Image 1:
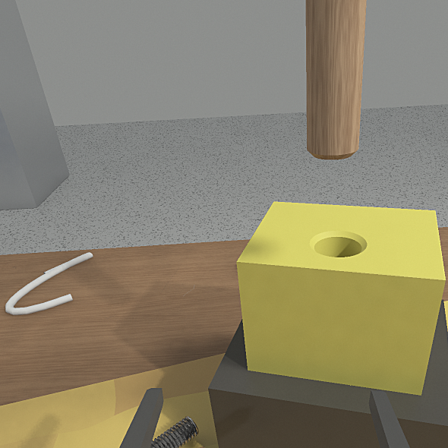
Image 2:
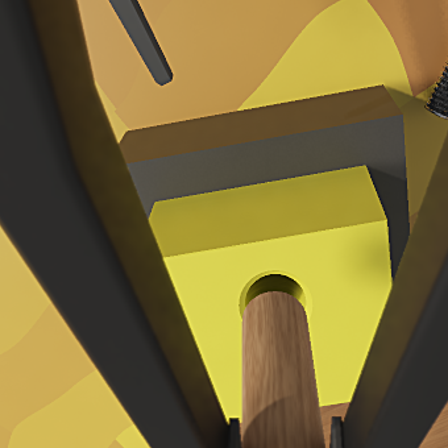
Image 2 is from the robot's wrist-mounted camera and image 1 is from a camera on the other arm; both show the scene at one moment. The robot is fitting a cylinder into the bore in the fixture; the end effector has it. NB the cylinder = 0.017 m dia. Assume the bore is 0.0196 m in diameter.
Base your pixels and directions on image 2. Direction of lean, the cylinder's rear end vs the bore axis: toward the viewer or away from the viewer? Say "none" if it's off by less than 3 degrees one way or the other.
none
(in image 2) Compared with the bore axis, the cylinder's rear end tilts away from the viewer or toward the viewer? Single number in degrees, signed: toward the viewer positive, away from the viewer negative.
-2
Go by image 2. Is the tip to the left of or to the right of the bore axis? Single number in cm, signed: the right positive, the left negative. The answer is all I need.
0.0
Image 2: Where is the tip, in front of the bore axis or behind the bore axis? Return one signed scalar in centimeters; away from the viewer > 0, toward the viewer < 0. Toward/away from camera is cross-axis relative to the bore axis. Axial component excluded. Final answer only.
-1.5
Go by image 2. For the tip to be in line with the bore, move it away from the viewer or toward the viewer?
away
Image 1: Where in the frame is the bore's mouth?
(338, 243)
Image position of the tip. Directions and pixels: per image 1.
(332, 154)
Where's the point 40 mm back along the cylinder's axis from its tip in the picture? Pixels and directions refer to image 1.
(335, 12)
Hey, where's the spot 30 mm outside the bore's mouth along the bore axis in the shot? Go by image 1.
(341, 171)
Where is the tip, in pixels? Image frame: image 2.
(274, 318)
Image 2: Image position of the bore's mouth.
(275, 306)
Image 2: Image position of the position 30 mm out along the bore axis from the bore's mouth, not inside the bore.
(277, 350)
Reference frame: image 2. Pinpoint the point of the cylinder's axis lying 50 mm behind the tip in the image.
(282, 429)
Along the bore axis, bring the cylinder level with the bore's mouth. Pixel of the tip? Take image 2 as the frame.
(272, 259)
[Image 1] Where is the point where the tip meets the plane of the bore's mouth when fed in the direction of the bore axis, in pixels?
(328, 260)
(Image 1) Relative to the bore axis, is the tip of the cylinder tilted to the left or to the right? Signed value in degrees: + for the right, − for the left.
+1
